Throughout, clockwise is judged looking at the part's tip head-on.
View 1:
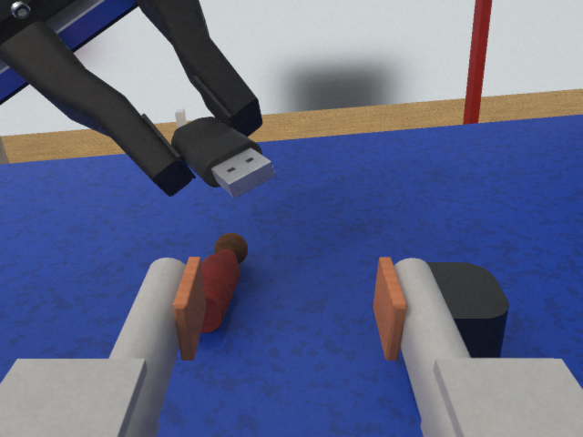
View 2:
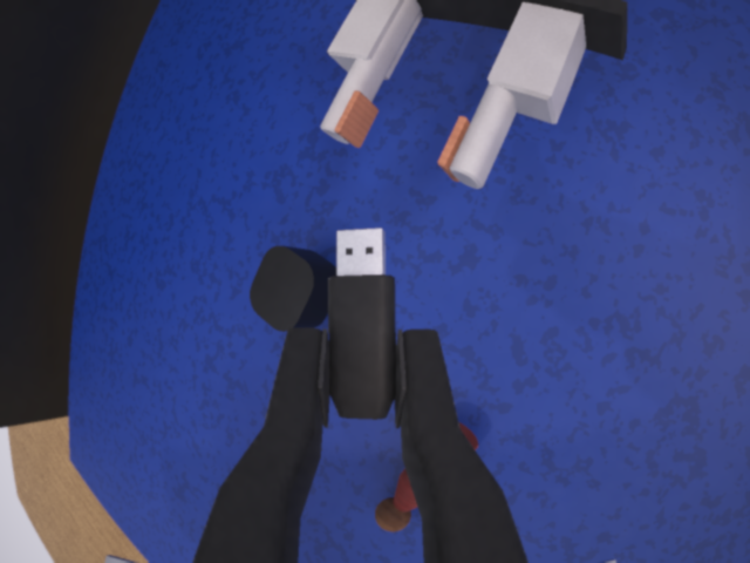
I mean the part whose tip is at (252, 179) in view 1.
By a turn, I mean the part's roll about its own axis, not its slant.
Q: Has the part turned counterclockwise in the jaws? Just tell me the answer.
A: no
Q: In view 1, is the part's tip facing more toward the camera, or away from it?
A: toward
